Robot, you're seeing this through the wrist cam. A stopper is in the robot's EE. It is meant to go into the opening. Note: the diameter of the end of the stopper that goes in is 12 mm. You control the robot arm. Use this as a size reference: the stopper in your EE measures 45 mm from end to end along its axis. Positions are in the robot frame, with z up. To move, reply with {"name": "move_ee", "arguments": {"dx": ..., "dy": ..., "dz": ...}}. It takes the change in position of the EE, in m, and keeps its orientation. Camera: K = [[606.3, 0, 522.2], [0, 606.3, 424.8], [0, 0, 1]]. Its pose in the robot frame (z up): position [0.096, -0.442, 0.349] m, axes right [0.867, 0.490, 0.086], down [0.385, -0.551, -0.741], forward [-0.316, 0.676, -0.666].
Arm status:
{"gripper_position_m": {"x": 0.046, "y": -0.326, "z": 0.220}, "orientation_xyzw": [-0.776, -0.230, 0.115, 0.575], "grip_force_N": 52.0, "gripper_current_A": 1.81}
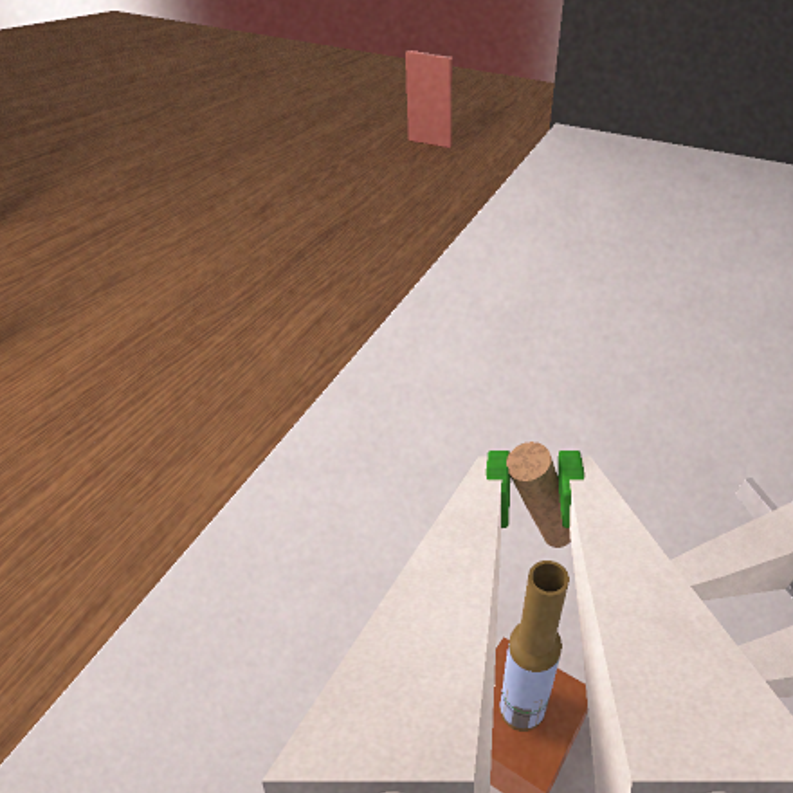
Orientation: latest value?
[-0.776, -0.230, 0.115, 0.575]

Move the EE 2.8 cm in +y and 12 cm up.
{"name": "move_ee", "arguments": {"dx": 0.000, "dy": 0.028, "dz": 0.120}}
